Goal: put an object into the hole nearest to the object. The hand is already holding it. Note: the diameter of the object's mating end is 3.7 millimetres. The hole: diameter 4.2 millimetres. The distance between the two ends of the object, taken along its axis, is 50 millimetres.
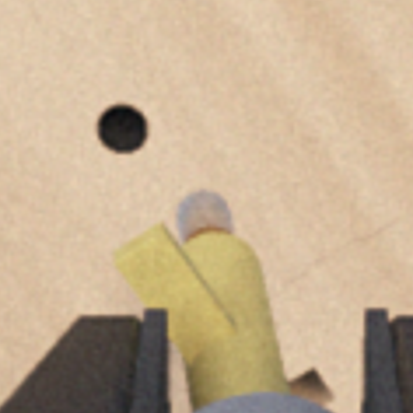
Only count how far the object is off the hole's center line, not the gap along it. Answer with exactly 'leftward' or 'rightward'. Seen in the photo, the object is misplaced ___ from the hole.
rightward
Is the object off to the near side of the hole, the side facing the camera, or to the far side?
near
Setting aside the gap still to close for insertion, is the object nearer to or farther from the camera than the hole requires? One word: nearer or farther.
nearer
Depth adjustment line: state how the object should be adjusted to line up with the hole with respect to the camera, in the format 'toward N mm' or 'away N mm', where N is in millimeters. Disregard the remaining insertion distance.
away 3.3 mm
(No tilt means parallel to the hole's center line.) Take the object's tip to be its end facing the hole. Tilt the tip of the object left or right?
Right
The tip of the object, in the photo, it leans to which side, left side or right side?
left
